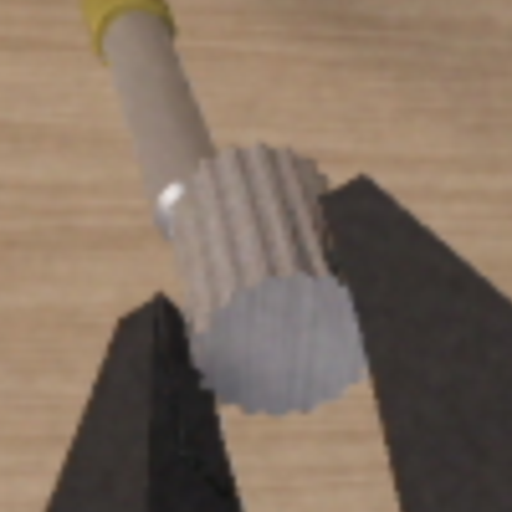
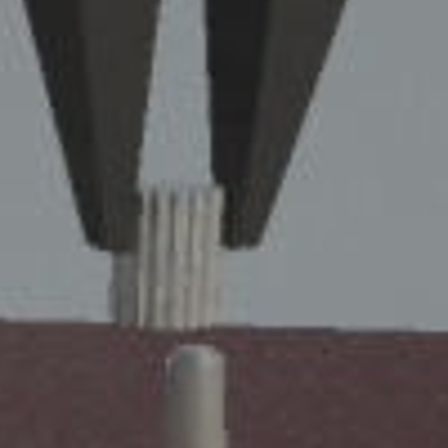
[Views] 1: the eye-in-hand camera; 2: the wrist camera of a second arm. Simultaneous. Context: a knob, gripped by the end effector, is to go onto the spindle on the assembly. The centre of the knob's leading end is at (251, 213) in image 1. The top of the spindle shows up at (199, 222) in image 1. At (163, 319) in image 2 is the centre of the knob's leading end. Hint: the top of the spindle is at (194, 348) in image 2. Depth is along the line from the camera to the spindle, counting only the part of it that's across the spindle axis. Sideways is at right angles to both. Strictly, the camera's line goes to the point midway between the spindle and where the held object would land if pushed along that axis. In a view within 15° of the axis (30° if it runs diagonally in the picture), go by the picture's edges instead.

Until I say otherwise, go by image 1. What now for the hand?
Swing the knob's back end 4° right, pivoting on its leading end. Move the knob 5.1 mm left and 2.2 mm to the far side. Then slide it straight on.
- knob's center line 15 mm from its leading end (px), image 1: (278, 311)
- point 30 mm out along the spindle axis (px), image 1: (265, 417)
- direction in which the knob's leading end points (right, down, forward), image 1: [0.01, -0.49, 0.87]
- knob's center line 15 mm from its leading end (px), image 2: (167, 219)
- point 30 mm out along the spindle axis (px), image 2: (189, 150)
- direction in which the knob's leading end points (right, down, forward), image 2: [-0.04, 0.98, 0.18]
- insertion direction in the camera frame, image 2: [0.03, 0.98, 0.22]
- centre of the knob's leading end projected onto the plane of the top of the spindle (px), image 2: (164, 354)
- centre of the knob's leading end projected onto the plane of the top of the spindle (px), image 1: (240, 186)
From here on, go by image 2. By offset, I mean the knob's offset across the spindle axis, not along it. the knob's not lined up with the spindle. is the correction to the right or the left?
to the right
